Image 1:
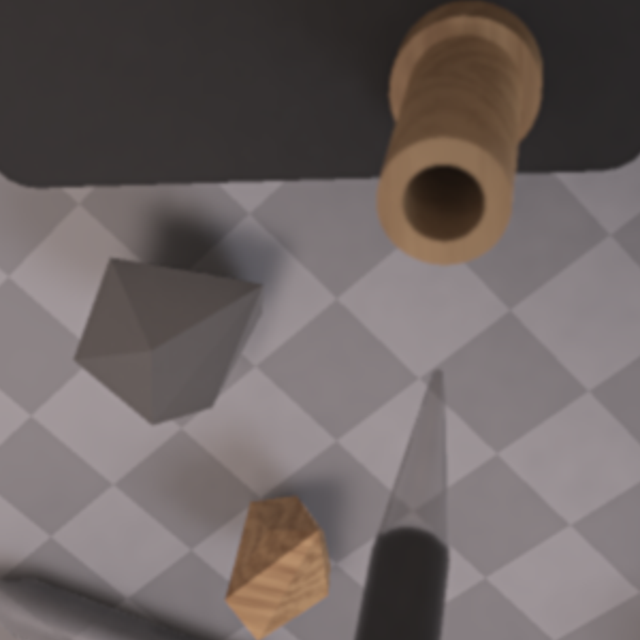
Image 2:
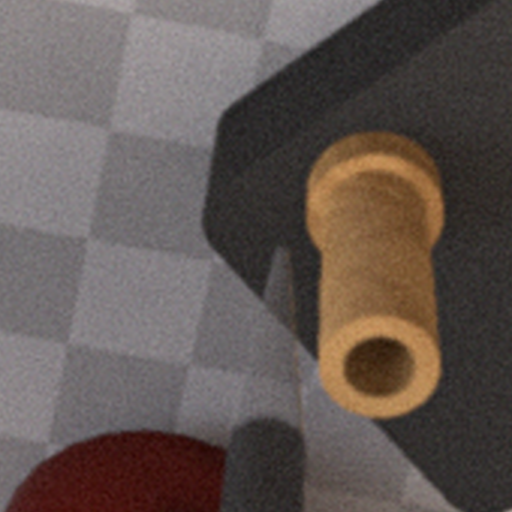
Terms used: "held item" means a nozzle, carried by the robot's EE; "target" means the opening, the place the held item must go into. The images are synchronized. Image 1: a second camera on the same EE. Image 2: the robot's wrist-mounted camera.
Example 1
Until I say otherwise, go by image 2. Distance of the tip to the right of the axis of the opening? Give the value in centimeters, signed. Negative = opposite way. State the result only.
-1.0

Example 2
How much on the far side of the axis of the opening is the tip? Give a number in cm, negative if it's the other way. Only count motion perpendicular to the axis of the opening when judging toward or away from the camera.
-1.5

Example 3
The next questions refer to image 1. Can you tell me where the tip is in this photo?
(438, 374)

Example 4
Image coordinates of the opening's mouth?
(443, 203)

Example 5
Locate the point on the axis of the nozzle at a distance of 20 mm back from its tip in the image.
(420, 490)

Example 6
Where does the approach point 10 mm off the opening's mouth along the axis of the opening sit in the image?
(434, 250)

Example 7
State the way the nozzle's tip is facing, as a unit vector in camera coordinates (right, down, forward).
[0.16, -0.60, 0.78]

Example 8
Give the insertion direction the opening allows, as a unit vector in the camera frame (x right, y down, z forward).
[0.16, -0.60, 0.79]

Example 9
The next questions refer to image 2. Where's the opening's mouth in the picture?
(379, 367)

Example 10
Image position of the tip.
(282, 252)

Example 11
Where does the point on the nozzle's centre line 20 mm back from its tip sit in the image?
(272, 377)

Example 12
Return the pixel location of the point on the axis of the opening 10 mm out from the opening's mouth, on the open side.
(381, 430)

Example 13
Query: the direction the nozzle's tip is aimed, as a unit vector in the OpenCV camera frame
[-0.02, -0.33, 0.94]

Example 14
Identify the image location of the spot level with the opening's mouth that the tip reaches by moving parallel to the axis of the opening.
(282, 245)

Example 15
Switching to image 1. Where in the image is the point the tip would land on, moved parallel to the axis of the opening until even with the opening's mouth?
(439, 368)
